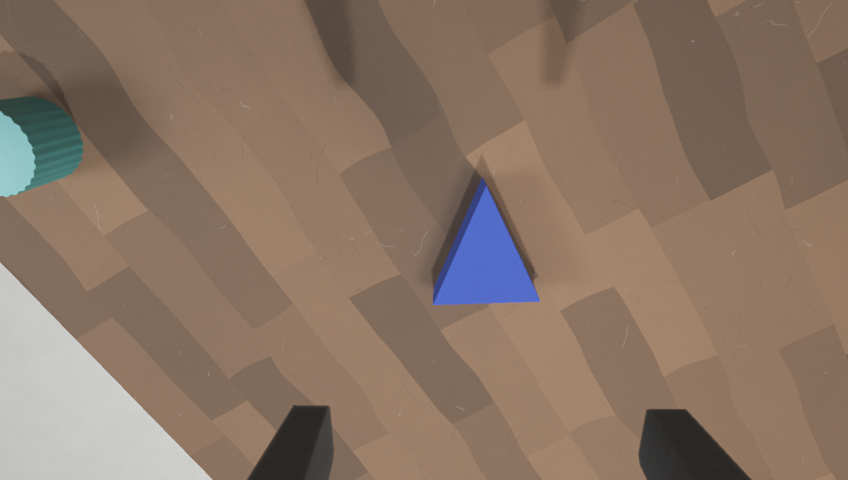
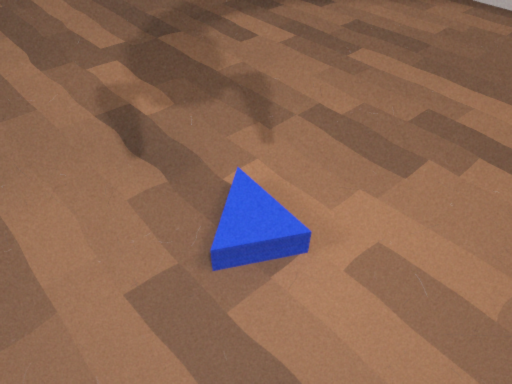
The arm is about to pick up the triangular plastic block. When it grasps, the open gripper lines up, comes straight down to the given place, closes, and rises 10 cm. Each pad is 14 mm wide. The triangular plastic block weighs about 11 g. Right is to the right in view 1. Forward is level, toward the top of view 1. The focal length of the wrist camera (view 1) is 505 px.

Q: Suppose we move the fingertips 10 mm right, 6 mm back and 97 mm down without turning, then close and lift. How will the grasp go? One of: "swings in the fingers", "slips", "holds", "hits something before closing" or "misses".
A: holds

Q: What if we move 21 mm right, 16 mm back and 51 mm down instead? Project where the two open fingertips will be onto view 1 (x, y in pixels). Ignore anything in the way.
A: (437, 353) and (641, 354)

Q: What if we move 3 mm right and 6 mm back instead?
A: (347, 451) and (651, 455)
